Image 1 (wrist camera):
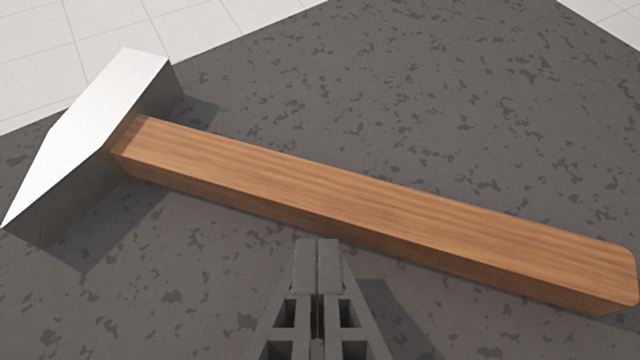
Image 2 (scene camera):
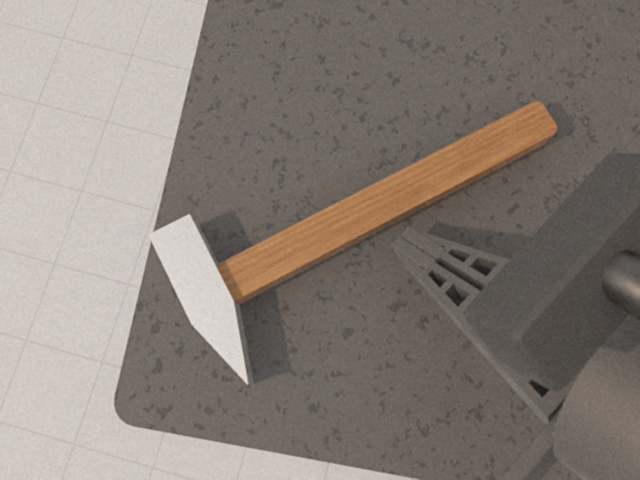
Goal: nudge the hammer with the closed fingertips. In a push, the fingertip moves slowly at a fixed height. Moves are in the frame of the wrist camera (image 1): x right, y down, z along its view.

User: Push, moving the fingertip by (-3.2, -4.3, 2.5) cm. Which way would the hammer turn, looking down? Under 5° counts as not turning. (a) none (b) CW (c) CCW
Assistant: c

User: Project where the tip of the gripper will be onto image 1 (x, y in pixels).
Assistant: (235, 135)
